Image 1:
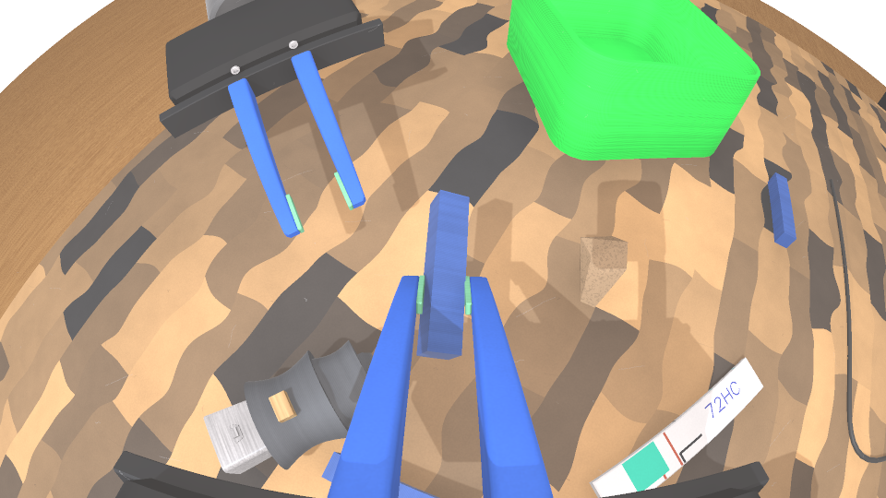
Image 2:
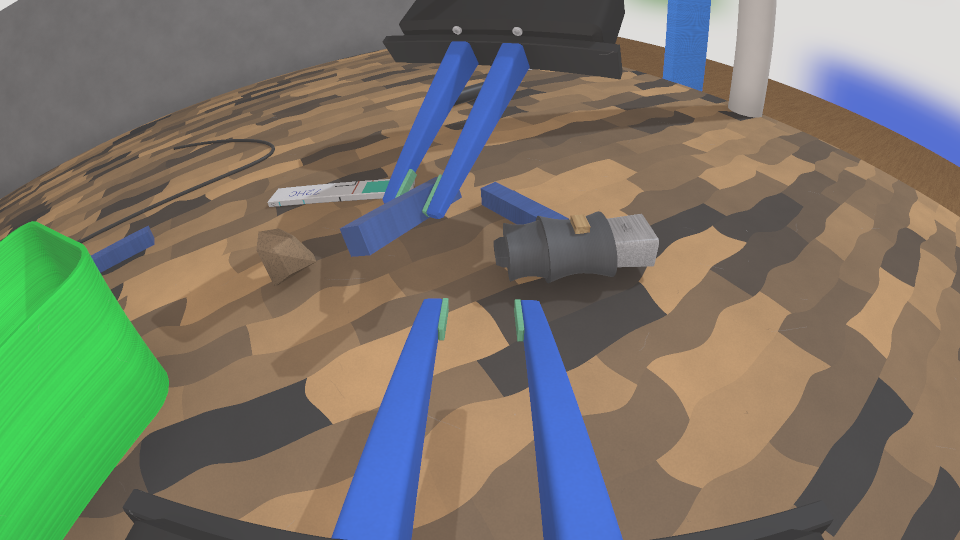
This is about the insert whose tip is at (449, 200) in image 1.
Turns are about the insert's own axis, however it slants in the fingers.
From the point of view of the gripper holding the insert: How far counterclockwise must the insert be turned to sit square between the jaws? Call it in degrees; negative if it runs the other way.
20
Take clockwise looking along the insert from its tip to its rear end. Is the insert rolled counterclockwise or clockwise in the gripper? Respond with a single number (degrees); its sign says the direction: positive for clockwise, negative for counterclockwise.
-20
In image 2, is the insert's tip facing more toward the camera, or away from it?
toward
